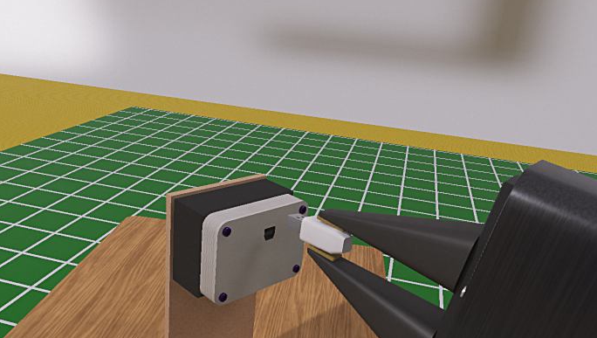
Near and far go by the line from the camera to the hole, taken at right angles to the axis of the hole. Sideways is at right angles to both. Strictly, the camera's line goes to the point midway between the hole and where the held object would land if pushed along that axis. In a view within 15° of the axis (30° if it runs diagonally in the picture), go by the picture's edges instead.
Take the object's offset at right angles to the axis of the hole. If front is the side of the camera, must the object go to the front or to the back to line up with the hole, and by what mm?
To the back, 6.7 mm.
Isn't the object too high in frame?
Yes
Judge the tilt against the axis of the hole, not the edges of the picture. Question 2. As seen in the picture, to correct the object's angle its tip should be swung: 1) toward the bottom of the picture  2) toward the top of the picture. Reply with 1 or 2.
2
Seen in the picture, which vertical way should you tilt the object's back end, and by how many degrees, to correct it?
Down, 2°
